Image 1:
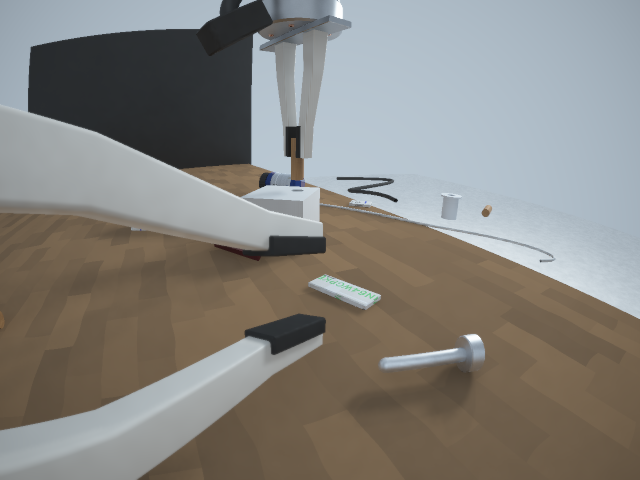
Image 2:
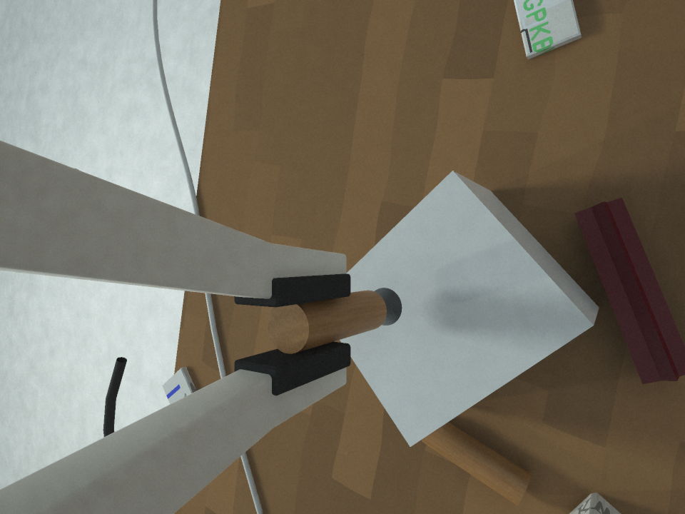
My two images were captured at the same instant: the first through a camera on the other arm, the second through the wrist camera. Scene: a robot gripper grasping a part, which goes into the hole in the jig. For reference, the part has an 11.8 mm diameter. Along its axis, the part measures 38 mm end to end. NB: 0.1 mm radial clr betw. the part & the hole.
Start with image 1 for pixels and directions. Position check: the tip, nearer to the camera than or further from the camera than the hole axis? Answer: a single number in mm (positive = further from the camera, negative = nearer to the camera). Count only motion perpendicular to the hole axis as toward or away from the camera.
0.0
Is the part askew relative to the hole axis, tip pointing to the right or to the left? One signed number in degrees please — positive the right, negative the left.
0
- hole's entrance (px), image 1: (297, 190)
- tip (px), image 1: (297, 179)
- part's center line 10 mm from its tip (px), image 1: (297, 168)
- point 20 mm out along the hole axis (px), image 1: (297, 169)
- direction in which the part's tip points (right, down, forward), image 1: [-0.02, 0.94, 0.33]
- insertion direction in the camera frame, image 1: [-0.02, 0.95, 0.33]
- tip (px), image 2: (368, 310)
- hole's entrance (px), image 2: (384, 306)
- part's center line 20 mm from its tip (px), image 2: (332, 317)
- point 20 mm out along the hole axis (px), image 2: (352, 313)
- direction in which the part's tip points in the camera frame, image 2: [0.53, 0.00, 0.85]
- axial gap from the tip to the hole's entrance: 10.5 mm
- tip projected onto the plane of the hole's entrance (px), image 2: (384, 306)
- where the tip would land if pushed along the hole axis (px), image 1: (297, 190)
